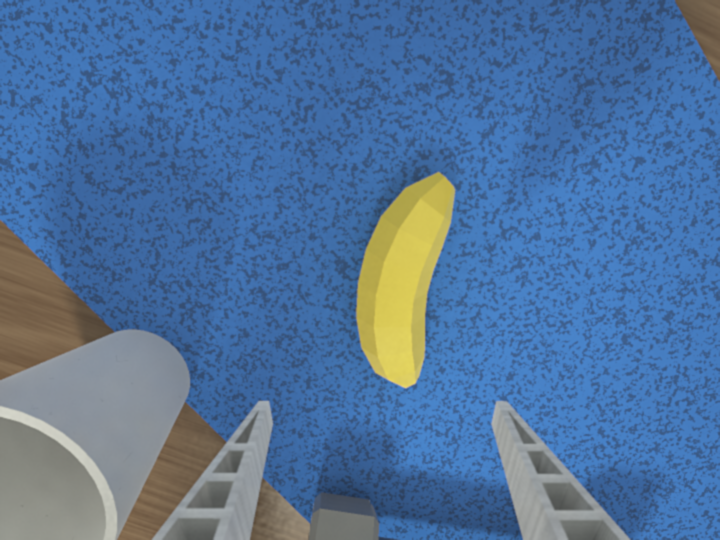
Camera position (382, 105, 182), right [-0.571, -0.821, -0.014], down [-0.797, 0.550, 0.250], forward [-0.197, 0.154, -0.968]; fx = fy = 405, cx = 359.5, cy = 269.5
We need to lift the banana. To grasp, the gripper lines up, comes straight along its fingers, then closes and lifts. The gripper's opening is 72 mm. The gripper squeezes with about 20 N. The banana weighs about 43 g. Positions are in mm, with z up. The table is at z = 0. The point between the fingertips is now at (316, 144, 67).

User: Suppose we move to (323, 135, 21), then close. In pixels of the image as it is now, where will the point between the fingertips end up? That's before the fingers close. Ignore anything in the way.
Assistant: (386, 325)

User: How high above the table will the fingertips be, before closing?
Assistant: 21 mm

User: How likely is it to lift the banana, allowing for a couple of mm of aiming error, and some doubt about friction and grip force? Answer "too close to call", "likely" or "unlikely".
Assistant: too close to call

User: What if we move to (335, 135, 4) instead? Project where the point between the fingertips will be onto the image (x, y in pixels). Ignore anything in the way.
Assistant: (370, 292)

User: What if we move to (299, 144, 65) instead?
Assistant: (409, 446)

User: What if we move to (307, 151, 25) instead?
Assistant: (376, 378)

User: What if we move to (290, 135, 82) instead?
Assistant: (459, 490)
